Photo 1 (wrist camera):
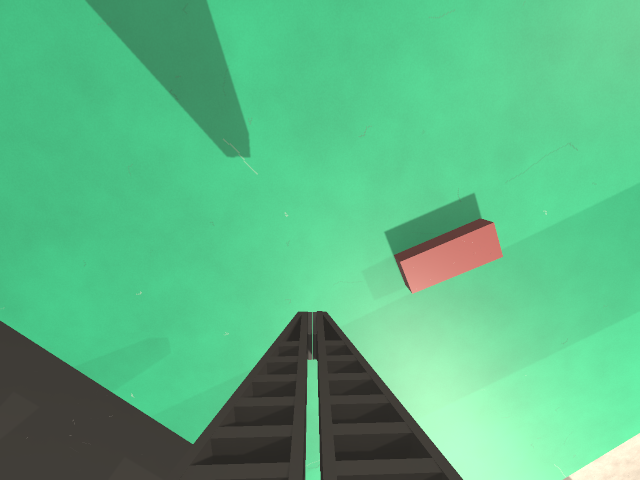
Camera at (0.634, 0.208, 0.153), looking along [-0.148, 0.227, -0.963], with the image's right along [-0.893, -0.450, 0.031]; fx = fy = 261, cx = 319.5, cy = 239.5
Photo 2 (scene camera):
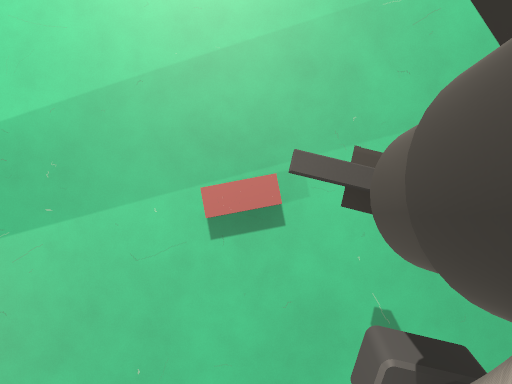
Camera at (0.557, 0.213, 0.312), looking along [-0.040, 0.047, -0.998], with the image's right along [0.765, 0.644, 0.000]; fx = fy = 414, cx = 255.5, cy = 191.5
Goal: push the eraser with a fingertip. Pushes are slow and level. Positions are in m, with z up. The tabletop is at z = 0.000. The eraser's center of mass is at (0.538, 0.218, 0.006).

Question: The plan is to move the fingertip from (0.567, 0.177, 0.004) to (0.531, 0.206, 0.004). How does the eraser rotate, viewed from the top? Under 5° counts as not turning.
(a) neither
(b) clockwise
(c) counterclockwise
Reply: b
